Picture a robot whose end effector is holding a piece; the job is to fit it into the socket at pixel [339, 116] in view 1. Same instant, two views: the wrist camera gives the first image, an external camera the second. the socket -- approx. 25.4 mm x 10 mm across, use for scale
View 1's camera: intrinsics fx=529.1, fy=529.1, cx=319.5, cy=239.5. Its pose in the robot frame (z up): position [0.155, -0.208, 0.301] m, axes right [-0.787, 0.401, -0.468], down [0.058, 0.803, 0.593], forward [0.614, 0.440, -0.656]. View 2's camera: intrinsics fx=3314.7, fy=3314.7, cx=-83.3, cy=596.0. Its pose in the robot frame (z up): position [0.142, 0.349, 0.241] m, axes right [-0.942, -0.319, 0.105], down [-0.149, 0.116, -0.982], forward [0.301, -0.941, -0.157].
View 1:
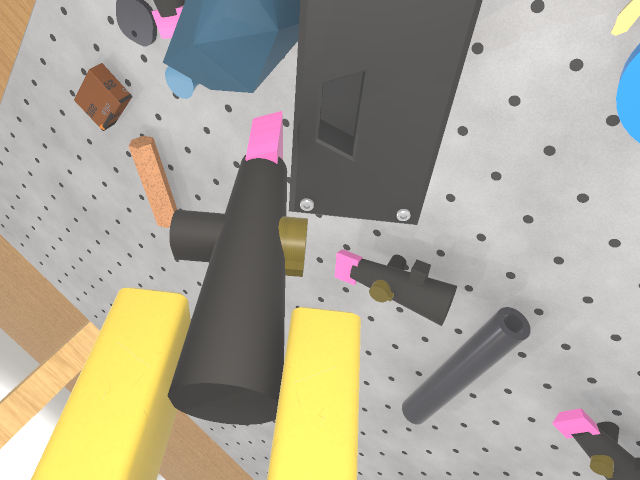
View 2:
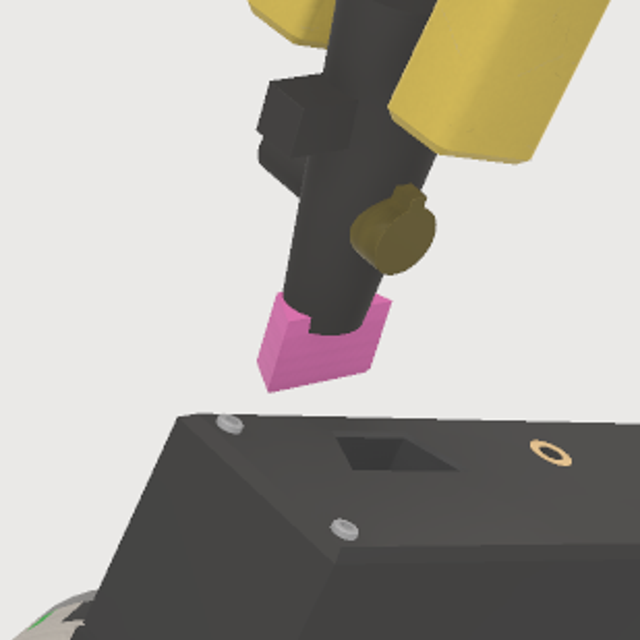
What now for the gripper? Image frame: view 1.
Tilt the piece's back end 12.3 deg toward the camera, pivoting on its tip. Shift the piece 17 mm right and 8 mm toward the camera. Then guide it straight in.
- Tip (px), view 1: (268, 138)
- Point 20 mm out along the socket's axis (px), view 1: (335, 161)
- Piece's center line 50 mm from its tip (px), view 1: (241, 312)
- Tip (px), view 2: (304, 370)
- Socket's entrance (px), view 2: (391, 451)
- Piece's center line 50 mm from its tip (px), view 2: (388, 97)
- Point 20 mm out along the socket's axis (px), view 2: (444, 343)
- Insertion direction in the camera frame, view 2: [-0.35, 0.82, 0.45]
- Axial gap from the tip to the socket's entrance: 4 mm
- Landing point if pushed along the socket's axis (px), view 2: (294, 390)
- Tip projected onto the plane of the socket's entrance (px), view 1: (270, 130)

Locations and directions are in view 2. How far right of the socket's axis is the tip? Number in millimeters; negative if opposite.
-18

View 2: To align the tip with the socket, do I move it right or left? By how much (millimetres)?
Right, 18 mm
